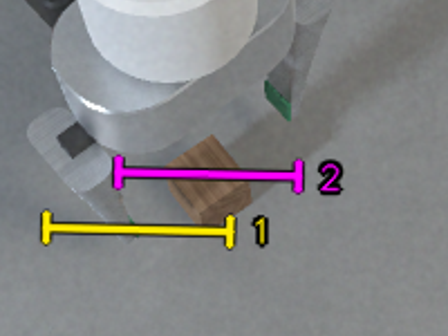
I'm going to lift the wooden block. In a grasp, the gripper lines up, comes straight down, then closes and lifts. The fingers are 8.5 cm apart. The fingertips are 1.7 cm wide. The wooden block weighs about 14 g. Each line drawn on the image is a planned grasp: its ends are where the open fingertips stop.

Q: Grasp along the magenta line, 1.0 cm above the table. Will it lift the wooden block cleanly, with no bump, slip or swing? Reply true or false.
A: true
